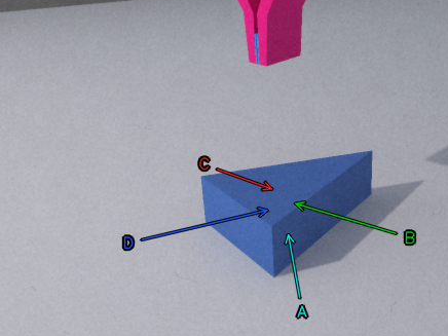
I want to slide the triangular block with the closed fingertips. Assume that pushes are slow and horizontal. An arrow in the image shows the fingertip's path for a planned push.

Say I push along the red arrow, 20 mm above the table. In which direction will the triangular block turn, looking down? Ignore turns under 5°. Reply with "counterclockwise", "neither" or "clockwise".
counterclockwise
